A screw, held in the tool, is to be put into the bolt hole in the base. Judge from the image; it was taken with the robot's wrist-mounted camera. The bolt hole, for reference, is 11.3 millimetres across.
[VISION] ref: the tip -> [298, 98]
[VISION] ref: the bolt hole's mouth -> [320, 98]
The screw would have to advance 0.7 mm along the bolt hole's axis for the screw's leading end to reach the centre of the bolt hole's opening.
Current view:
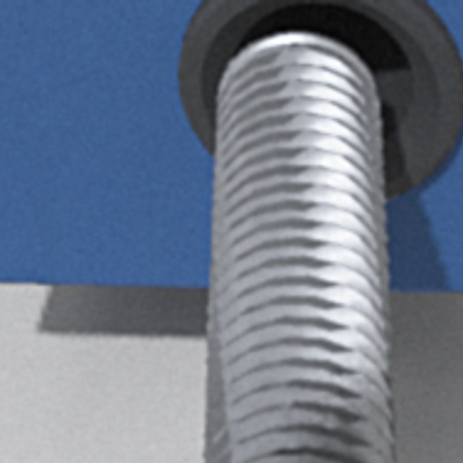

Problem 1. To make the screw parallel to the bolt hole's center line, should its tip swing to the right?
Yes
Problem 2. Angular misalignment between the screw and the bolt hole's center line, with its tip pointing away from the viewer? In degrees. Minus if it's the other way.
2
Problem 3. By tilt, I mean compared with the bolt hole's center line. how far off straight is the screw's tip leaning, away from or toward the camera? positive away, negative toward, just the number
+2°
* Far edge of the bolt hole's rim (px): [306, 170]
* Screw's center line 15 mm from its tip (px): [299, 255]
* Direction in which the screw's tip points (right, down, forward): [-0.08, -0.75, 0.66]
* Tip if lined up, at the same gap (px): [319, 104]
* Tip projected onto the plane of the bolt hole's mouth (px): [300, 92]
